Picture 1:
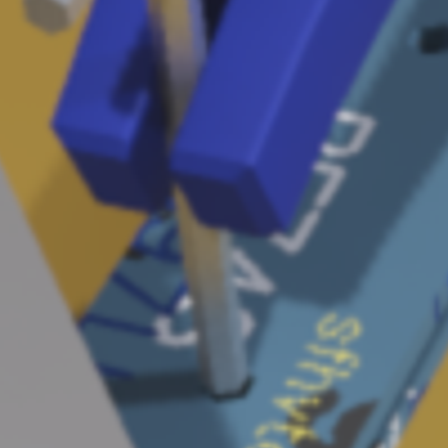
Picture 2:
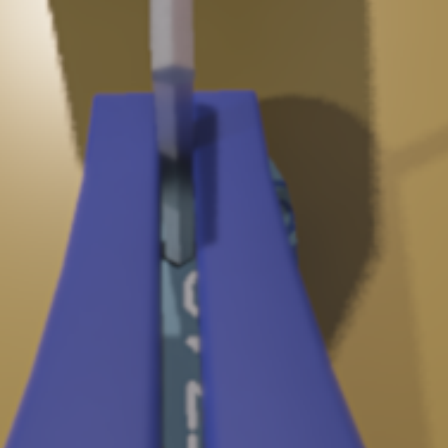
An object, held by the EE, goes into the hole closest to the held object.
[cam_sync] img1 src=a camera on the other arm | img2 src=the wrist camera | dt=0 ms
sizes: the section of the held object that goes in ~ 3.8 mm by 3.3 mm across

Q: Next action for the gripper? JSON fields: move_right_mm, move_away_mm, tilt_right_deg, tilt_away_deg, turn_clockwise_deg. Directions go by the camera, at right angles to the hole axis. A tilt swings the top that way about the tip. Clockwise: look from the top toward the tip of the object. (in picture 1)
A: {"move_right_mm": 0.2, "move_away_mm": -0.1, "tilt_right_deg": 0, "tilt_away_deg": 0, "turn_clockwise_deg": 0}
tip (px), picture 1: (224, 380)
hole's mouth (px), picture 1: (227, 382)
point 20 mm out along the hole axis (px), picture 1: (201, 190)
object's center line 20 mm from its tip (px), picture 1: (199, 188)
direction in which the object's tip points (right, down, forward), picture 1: [0.13, 0.74, 0.66]
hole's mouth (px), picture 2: (177, 250)
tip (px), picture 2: (179, 250)
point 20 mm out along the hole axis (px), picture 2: (175, 190)
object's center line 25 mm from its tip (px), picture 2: (176, 171)
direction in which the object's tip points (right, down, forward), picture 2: [0.03, 0.45, 0.89]
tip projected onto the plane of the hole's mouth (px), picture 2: (179, 250)
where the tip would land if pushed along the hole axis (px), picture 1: (225, 381)
